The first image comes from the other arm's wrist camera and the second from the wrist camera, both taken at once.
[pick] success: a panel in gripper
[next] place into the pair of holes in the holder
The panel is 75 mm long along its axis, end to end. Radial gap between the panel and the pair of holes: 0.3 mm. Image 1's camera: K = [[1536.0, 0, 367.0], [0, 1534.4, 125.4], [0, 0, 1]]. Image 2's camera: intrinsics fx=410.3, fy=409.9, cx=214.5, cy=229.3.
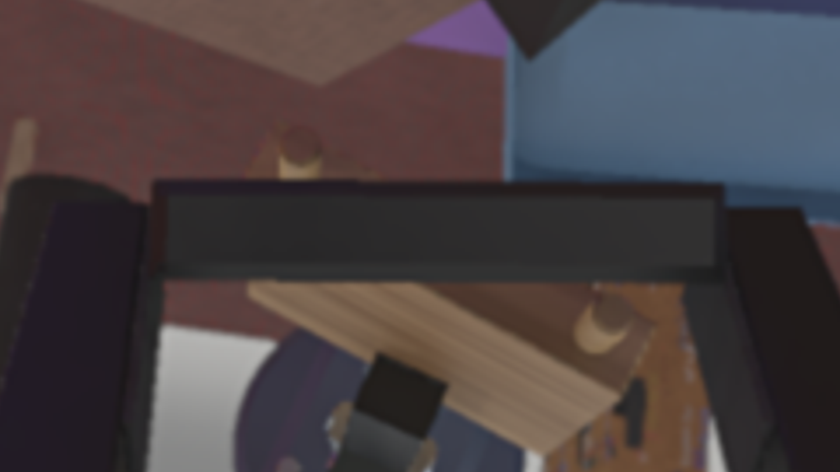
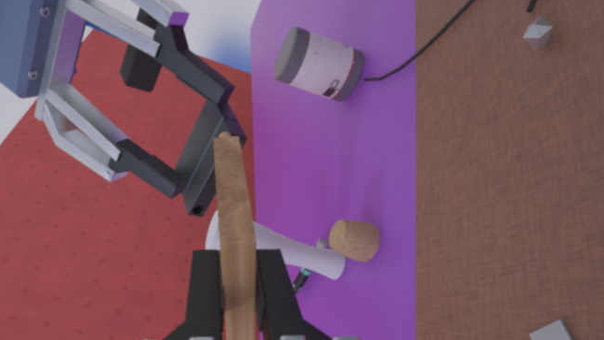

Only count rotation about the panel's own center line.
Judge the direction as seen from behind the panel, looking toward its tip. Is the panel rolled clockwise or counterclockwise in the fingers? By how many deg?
counterclockwise, 4°
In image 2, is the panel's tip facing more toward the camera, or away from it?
away
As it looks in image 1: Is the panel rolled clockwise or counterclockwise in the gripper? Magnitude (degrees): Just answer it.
clockwise, 4°
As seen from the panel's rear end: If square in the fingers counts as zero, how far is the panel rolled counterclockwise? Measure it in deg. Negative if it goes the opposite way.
+4
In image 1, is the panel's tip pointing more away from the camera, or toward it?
toward
